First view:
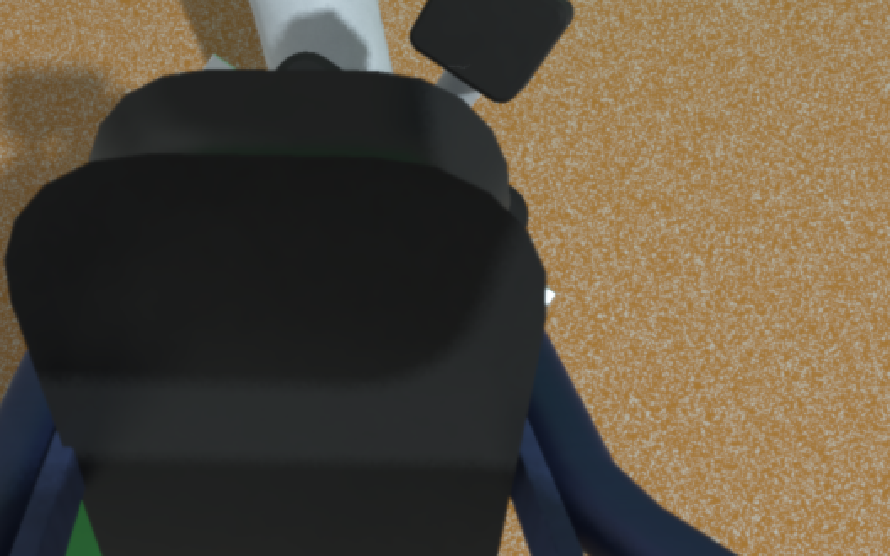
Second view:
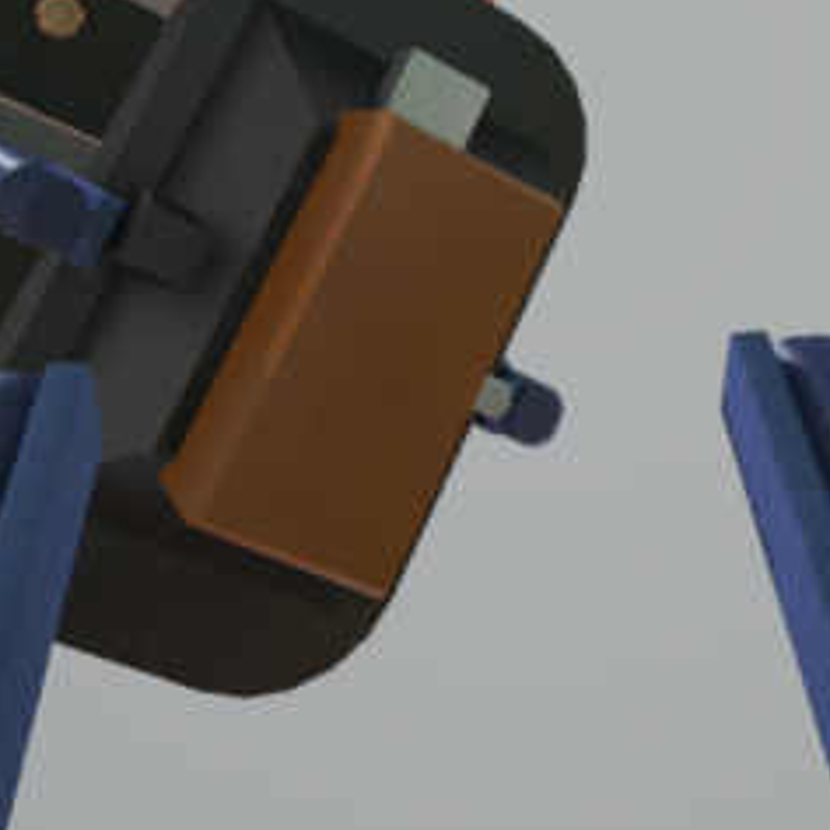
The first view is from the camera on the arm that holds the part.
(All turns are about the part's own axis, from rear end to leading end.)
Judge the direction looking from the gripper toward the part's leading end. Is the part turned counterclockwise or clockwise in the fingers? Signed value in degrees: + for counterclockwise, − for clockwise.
2
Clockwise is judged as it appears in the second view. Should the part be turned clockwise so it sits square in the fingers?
No
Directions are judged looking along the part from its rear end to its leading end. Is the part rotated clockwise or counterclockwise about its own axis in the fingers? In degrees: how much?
Counterclockwise, 2°
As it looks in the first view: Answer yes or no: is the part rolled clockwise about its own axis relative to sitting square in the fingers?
No
